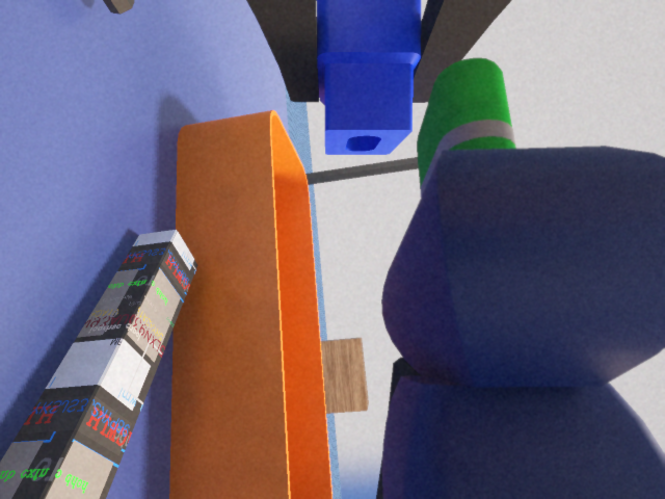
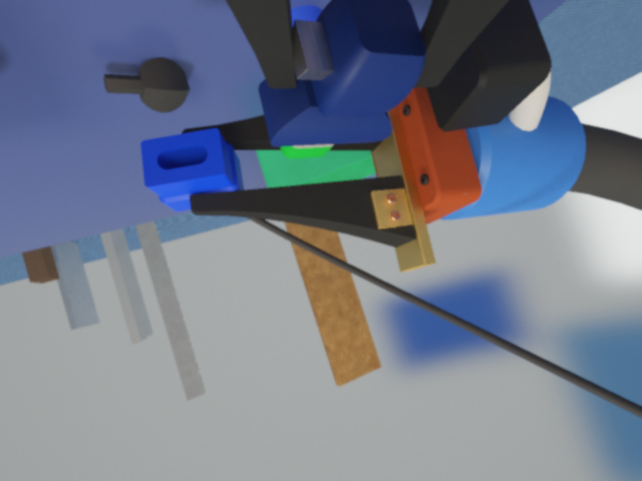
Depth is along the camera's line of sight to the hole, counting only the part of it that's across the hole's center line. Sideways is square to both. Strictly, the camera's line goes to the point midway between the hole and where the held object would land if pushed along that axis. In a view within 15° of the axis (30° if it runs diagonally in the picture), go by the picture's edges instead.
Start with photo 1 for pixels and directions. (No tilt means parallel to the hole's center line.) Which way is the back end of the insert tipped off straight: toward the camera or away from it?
The back end is tipped toward the camera.

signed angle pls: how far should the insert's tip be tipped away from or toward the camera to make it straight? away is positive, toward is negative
-21°

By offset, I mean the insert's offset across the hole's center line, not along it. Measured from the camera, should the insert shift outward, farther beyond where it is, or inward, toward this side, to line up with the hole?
Outward

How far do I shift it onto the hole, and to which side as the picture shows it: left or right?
15.2 mm to the left

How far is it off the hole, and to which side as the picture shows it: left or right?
15.2 mm to the right

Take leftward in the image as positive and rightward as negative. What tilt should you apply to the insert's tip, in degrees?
-4°

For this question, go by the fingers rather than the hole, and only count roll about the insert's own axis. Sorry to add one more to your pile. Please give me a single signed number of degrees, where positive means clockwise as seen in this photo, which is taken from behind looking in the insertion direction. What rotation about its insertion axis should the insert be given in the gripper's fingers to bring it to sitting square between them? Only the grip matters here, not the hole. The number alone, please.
14

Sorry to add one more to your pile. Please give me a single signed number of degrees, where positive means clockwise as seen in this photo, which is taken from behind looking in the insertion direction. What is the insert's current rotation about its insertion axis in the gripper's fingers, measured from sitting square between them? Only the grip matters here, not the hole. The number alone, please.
-14

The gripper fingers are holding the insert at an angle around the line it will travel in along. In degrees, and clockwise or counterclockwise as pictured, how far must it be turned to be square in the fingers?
14 degrees, clockwise

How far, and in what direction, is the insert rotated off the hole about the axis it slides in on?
3 degrees counterclockwise

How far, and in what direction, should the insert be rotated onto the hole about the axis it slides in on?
3 degrees clockwise
